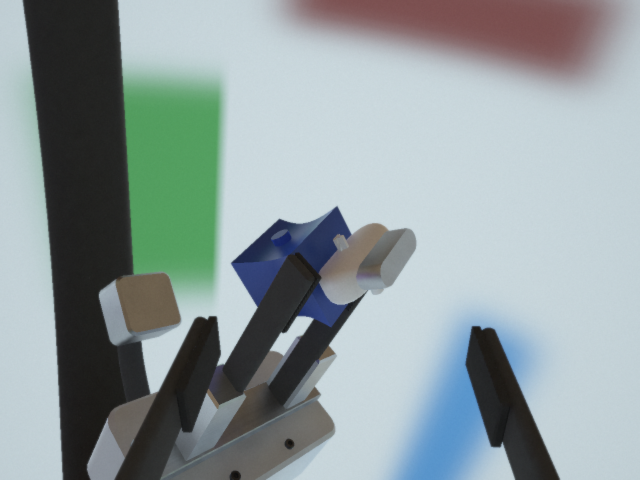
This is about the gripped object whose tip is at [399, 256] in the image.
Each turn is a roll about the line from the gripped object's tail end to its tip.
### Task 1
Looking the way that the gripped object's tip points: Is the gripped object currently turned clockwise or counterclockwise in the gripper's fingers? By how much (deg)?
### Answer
28° clockwise

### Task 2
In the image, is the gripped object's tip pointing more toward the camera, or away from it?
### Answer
toward

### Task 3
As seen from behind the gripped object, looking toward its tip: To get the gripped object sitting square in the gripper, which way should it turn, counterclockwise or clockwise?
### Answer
counterclockwise
